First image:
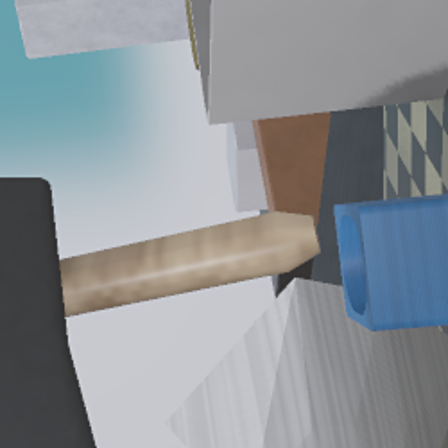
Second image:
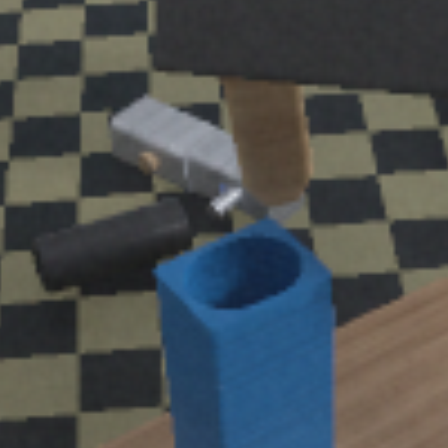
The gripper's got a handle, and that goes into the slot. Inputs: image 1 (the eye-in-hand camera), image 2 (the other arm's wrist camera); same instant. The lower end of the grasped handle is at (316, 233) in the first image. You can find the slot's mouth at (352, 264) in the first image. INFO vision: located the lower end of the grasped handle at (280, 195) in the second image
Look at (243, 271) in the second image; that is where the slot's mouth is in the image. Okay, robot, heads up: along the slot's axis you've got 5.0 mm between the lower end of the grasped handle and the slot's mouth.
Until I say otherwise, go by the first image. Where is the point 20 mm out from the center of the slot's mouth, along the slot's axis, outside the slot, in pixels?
(188, 279)
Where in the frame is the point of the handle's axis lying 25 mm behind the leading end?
(110, 277)
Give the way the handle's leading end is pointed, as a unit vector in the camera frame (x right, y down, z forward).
[0.92, -0.24, -0.32]
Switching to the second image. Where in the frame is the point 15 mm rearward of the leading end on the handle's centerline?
(267, 115)
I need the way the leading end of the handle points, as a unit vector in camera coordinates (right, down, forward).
[0.03, 0.58, 0.81]
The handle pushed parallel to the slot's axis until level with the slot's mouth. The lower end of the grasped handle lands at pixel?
(281, 226)
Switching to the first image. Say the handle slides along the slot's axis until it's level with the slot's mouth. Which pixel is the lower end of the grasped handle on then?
(361, 229)
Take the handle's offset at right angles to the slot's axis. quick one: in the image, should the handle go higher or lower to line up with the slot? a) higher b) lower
b
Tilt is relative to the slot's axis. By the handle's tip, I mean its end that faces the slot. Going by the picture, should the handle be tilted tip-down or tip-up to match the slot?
tip-down
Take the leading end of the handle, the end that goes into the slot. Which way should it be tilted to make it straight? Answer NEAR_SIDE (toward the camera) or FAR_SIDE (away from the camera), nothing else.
FAR_SIDE
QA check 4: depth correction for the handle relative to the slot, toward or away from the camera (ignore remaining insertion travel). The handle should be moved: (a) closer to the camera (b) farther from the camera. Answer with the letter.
b
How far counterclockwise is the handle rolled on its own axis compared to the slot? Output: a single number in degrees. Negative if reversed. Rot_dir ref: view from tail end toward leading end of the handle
-23
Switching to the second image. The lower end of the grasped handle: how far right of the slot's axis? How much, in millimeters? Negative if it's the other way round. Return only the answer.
5
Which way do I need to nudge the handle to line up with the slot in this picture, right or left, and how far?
Left, 5 mm
